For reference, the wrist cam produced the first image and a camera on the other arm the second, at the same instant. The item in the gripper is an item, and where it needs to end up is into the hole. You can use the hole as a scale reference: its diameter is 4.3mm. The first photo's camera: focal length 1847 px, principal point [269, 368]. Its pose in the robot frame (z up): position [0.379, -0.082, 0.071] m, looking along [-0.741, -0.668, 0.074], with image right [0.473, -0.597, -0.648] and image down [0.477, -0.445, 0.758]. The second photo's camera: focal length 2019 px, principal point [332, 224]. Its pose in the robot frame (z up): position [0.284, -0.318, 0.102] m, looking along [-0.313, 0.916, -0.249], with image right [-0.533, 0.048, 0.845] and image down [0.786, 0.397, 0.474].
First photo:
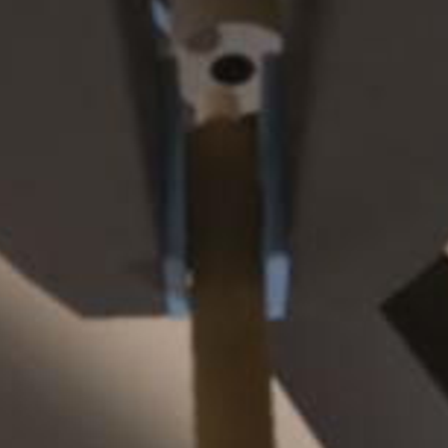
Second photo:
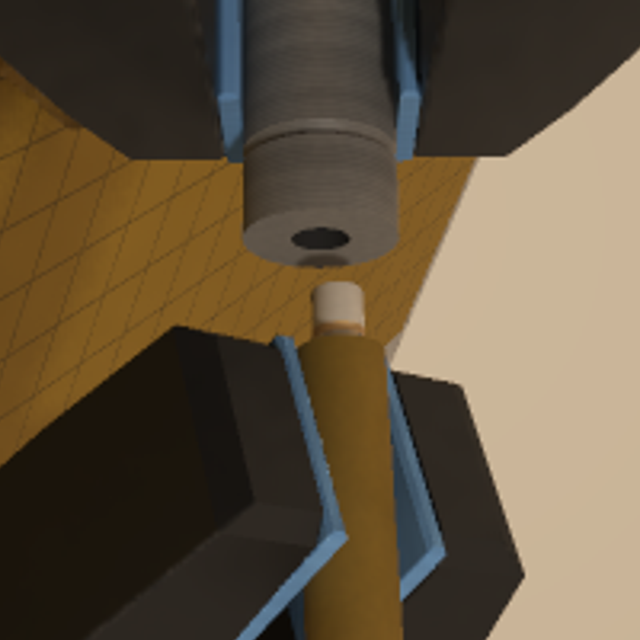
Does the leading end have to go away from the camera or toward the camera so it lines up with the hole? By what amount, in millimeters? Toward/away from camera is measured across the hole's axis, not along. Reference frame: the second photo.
Toward, 0.9 mm

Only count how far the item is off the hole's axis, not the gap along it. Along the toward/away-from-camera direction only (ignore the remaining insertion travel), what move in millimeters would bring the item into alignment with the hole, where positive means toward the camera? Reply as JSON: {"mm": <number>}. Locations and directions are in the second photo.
{"mm": 0.9}

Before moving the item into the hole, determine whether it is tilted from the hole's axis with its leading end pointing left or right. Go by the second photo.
Left

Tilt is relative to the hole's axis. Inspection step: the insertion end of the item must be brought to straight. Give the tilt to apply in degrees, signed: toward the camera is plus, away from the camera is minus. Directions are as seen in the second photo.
4°

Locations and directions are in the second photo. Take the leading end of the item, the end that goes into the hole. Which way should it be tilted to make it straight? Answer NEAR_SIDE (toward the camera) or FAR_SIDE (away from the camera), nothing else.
NEAR_SIDE

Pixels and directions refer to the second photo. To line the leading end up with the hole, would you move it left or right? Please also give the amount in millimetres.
Left, 1.1 mm

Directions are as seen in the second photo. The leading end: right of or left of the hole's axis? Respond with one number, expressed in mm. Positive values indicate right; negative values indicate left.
1.1

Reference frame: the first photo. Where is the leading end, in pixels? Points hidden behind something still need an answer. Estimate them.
[218, 99]

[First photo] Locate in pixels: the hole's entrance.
[232, 69]

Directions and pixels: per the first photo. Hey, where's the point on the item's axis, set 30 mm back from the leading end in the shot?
[232, 385]

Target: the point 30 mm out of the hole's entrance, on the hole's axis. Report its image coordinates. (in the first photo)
[242, 332]

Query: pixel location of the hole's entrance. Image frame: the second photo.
[320, 239]

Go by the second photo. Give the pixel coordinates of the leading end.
[336, 291]

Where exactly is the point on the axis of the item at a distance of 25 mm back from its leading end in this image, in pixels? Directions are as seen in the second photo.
[353, 626]

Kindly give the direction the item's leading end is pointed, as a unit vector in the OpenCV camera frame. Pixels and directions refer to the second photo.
[-0.04, -0.89, 0.45]

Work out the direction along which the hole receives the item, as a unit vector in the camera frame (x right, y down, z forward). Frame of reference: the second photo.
[-0.01, -0.92, 0.39]

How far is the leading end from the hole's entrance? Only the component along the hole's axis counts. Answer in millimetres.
3.8 mm

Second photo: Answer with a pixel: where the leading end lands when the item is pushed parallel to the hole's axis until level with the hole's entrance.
[335, 243]

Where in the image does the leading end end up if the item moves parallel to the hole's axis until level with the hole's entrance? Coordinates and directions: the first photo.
[217, 69]
